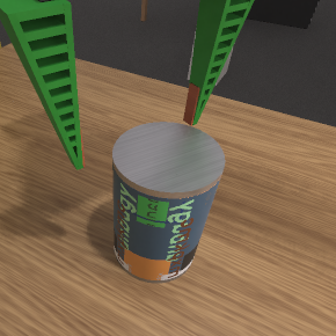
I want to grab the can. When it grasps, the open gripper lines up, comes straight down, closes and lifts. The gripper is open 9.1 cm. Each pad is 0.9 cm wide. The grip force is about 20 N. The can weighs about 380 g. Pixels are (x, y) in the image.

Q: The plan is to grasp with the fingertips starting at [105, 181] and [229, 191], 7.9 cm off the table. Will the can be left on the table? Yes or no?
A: No
